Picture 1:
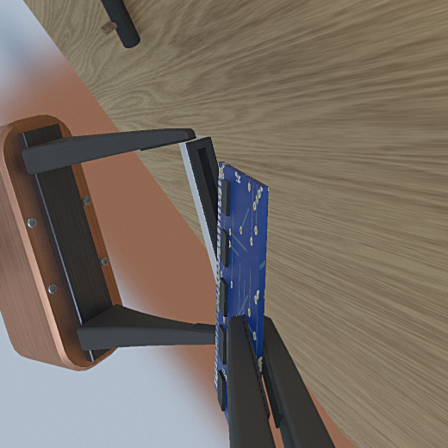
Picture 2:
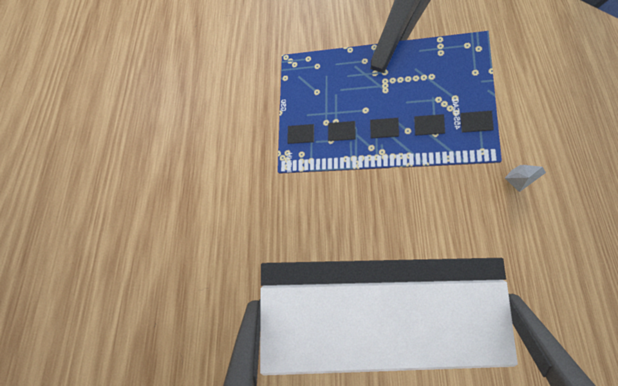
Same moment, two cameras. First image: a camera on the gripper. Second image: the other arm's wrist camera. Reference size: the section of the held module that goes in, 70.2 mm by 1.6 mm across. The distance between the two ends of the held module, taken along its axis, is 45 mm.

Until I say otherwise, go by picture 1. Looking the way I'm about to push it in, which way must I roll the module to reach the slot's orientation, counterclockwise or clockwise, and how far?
Counterclockwise, 15°.
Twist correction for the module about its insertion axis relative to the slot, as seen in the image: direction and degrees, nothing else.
counterclockwise 15°
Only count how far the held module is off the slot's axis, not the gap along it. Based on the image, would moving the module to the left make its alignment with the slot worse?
Yes
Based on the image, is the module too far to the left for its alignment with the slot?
Yes
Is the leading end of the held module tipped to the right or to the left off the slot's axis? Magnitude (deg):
1 degree left
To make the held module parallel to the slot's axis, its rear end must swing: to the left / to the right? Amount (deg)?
1 degree left
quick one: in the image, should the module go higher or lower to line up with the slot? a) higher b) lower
a
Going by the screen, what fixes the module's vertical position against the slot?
Bring it higher
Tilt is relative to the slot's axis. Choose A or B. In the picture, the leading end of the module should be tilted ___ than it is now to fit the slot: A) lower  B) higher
A
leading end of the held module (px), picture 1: (219, 277)
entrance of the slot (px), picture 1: (226, 245)
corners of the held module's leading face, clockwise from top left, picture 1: (218, 166), (224, 166), (219, 381), (214, 381)
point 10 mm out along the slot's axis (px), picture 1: (232, 252)
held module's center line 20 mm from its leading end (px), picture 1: (234, 302)
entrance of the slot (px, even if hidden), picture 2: (380, 260)
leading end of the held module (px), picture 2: (382, 168)
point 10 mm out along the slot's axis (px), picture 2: (378, 230)
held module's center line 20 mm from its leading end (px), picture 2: (381, 110)
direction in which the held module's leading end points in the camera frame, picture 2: [-0.02, 0.97, -0.23]
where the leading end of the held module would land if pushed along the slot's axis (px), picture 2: (389, 259)
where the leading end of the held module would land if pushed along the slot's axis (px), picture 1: (204, 253)
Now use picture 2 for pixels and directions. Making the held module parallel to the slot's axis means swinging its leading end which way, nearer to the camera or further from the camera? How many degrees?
1 degree further
